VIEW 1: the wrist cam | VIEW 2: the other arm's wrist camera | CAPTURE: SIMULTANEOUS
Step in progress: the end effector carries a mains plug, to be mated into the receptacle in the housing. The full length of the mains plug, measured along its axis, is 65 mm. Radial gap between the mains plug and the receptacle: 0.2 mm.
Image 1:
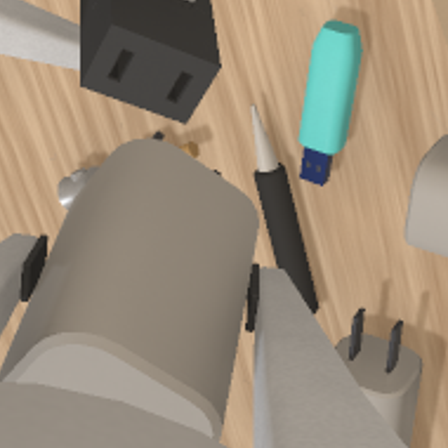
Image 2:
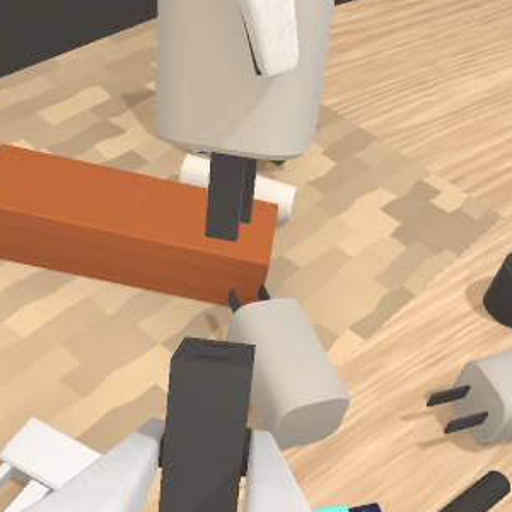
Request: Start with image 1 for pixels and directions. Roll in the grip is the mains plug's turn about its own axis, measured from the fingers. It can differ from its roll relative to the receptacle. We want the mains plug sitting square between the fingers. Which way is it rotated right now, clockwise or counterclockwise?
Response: Right now it's rotated clockwise, by 29°.
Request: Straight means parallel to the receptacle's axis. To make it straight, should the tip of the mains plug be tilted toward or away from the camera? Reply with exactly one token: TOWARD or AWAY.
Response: TOWARD
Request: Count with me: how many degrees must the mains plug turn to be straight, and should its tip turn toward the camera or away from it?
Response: 7 degrees, toward the camera.
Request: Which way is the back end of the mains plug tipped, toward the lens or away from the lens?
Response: Toward the lens
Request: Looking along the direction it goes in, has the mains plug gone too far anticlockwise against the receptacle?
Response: No
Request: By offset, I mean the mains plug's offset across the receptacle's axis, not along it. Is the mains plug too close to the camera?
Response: No.
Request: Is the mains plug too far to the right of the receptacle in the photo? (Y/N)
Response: Y
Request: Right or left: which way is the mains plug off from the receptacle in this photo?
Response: It's off to the right.
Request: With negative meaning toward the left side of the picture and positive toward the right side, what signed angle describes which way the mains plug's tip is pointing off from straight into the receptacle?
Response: +13°
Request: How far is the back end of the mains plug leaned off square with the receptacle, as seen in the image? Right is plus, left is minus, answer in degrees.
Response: -13°
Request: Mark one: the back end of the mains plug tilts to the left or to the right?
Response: left
